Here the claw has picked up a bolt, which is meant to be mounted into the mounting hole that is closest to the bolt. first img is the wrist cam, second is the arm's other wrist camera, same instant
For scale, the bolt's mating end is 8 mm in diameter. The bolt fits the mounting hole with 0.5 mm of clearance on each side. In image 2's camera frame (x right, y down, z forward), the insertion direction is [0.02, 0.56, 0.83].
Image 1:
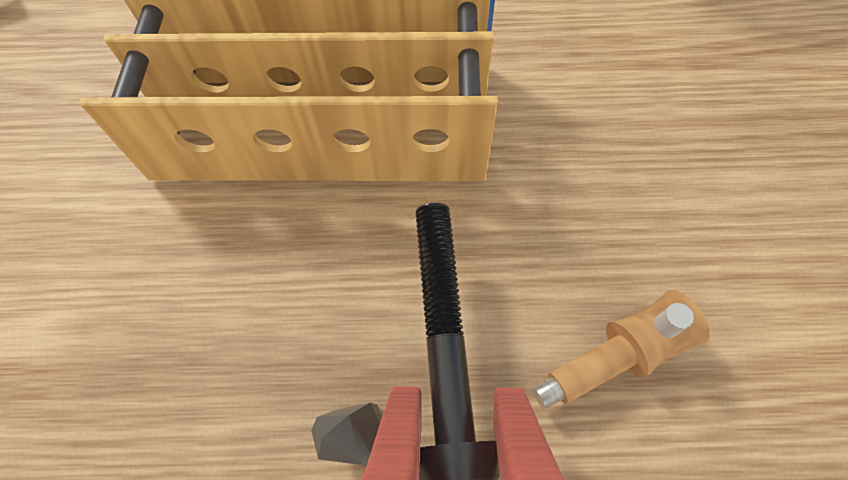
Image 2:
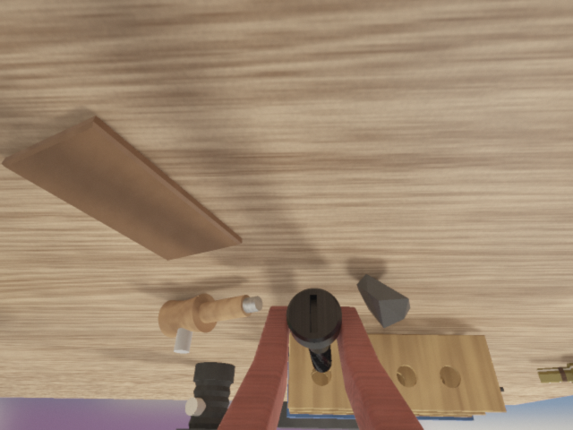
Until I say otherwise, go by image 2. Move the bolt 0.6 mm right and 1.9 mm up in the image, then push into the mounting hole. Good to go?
No. That move goes the wrong way. Swing the bolt's rear end 5.4° right and 2.8° down in the image, pivoting on its tip. Shift the bolt 0.6 mm right and 1.9 mm down in the image. Then push it straight in.
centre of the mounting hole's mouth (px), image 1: [430, 140]
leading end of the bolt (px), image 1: [432, 209]
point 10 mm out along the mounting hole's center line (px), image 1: [430, 176]
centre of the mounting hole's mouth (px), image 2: [321, 374]
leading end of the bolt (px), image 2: [322, 362]
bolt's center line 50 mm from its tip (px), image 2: [315, 320]
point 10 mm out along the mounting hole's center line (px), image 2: [322, 370]
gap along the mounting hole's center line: 17.6 mm
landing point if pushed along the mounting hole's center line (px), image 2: [320, 369]
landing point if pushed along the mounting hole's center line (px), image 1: [432, 145]
